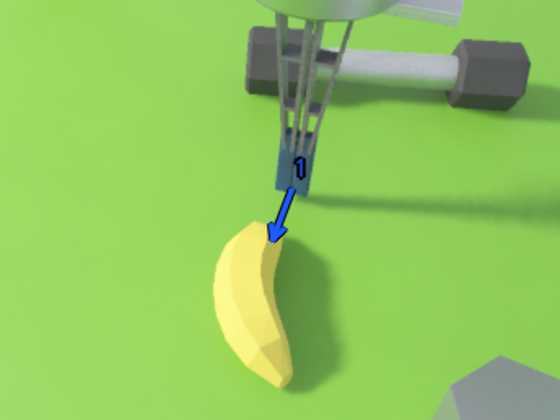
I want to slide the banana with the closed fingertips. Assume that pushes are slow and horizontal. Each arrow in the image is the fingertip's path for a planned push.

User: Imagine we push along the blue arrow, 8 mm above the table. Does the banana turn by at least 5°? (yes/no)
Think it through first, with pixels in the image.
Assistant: The push goes from [291, 189] to [272, 239].
In the image, it goes mostly down.
The center of mass is at [251, 290]. Projected to the push's height, it's at [251, 296].
The push's line passes through the center of mass.
Pushing down, through the center of mass, slides it with almost no turn.
Answer: no
